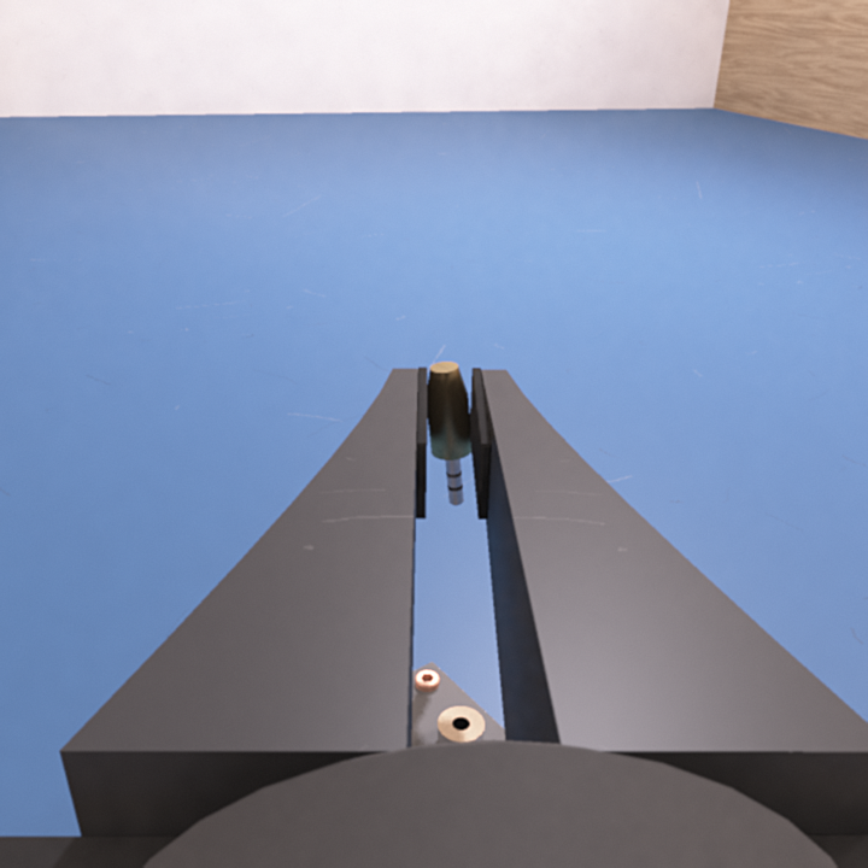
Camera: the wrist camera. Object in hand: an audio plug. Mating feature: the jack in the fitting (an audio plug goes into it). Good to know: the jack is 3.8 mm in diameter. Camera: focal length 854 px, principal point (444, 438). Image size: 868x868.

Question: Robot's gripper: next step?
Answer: Tilt the audio plug's top 6° right, pivoting on its tip. Move the audio plug 2.7 mm right and 39.8 mm towards the camera. Then push it straight in.
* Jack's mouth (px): (461, 723)
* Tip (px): (456, 502)
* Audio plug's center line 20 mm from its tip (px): (449, 426)
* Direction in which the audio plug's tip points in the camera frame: [0.08, 0.88, 0.46]
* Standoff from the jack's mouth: 29.2 mm
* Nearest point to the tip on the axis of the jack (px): (465, 611)
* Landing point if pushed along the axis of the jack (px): (453, 603)
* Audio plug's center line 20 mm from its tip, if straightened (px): (459, 426)
